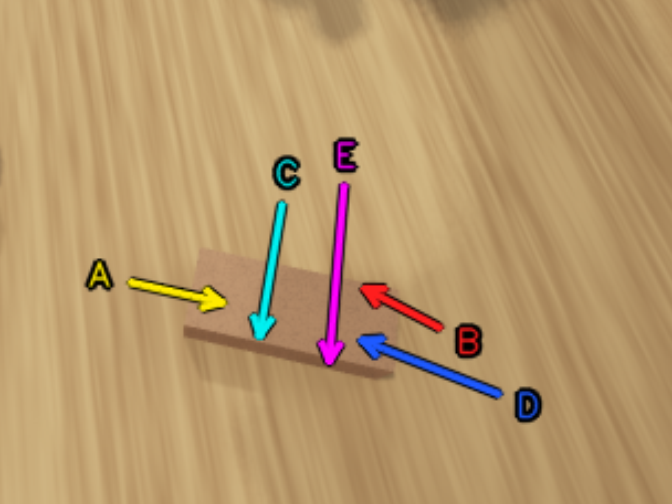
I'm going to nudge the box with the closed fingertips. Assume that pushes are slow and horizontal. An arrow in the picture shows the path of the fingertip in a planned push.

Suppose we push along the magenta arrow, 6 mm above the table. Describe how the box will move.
It slides, and turns clockwise by about 45° (seen from above).
